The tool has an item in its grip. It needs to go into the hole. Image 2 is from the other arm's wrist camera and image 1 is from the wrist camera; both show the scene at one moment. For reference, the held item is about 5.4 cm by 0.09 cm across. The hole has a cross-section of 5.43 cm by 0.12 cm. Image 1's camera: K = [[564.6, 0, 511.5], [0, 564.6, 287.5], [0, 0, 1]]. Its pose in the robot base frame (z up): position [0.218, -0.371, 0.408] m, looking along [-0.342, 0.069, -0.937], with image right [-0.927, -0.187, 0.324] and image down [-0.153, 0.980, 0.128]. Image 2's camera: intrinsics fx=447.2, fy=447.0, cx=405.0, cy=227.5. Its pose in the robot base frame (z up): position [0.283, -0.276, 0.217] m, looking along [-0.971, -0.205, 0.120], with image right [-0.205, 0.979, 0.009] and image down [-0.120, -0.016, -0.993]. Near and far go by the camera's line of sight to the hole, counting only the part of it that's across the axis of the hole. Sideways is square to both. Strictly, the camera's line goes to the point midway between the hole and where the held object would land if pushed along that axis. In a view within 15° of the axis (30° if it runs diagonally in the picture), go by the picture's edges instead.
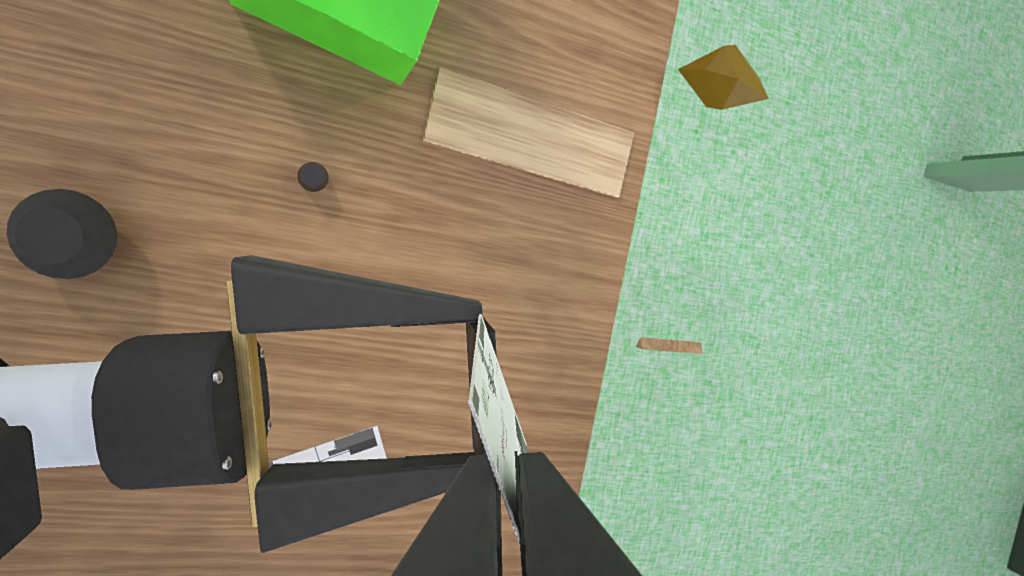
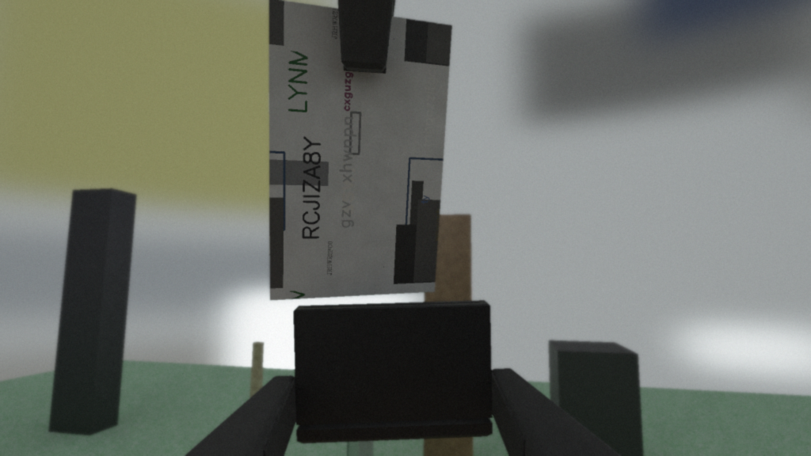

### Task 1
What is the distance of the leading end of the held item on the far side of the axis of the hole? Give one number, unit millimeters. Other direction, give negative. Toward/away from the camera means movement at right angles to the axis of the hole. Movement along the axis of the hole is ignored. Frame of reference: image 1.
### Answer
-8.3
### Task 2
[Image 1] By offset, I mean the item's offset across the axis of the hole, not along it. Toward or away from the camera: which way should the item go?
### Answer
Away from the camera
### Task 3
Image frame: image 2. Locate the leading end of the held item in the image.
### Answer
(356, 295)
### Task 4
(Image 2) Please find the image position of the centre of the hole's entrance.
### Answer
(392, 304)
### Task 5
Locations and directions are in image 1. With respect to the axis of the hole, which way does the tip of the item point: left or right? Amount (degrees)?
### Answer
Right, 9.8°
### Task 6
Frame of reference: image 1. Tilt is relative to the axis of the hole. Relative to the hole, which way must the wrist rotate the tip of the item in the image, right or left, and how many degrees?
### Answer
Left, 9.8 degrees
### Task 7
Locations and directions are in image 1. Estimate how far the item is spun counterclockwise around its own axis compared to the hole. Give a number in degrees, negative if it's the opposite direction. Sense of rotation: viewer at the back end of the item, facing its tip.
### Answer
15.9
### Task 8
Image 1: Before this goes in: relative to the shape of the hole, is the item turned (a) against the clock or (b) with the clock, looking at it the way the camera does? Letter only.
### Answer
a
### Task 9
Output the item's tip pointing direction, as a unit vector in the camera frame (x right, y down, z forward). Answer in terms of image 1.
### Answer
[-0.03, -0.18, 0.98]
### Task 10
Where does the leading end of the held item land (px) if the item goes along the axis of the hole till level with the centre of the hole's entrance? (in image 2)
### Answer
(356, 302)
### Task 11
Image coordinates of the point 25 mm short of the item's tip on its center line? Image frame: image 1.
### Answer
(504, 405)
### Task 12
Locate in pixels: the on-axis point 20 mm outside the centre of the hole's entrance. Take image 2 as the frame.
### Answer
(390, 240)
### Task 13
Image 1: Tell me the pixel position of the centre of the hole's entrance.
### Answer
(490, 409)
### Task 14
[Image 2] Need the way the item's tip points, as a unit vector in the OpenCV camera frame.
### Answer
[-0.05, 0.98, 0.18]
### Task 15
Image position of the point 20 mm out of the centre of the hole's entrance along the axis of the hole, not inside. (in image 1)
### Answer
(498, 427)
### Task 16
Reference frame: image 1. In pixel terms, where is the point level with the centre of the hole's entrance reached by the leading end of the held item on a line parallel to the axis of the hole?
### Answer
(502, 378)
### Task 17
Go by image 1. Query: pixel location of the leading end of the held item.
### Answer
(503, 380)
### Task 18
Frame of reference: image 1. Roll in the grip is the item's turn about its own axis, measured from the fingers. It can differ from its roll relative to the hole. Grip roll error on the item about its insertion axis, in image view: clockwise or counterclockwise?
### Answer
counterclockwise
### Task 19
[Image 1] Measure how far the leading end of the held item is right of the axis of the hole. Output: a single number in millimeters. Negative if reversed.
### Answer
9.6
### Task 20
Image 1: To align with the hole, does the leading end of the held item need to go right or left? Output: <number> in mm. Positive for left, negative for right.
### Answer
9.6
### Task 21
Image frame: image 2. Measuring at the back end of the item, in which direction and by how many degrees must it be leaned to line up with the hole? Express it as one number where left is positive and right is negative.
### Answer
+3.5°
